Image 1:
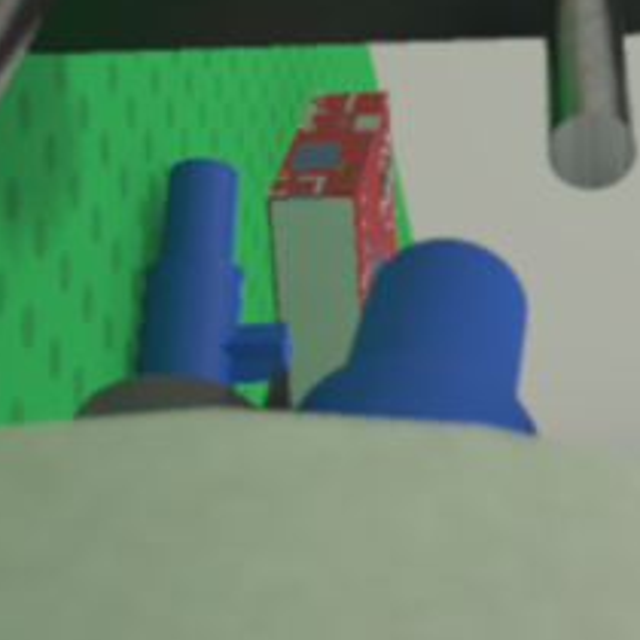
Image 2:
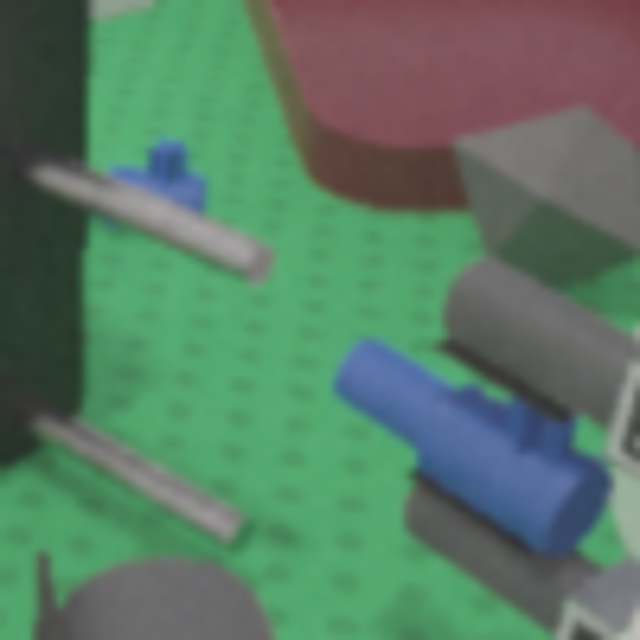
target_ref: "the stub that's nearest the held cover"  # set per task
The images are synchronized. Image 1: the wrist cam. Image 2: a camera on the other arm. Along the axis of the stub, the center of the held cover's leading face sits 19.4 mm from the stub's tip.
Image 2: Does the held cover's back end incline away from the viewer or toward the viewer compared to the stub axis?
Toward
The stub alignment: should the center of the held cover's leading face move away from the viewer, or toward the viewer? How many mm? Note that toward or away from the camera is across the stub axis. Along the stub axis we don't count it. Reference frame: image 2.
6.8 mm toward
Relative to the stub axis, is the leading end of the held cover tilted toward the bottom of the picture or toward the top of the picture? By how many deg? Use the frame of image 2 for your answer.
7 degrees up
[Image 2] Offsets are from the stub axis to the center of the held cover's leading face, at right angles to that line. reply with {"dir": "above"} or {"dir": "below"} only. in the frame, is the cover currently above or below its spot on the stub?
{"dir": "below"}
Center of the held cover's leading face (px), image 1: (447, 307)
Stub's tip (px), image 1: (592, 152)
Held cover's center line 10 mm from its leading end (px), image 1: (430, 386)
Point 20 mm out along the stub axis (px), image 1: (602, 299)
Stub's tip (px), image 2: (260, 265)
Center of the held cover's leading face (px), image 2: (357, 368)
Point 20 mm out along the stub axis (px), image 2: (365, 312)
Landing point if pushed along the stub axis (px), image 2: (258, 322)
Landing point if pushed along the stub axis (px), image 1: (457, 163)
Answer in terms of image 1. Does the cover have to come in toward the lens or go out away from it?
in
